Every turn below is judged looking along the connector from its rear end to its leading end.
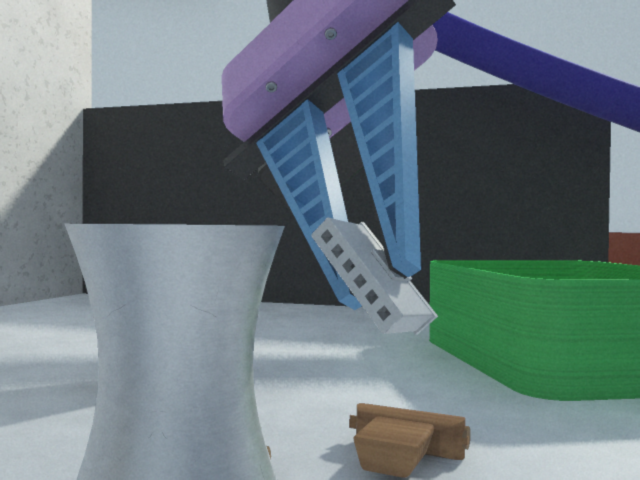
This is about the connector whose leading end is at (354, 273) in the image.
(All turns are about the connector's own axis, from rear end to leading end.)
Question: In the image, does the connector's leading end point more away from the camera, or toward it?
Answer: Toward

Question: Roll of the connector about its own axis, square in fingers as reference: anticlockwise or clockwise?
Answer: Clockwise

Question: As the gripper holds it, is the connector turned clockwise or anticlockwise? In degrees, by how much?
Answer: Clockwise, 12 deg
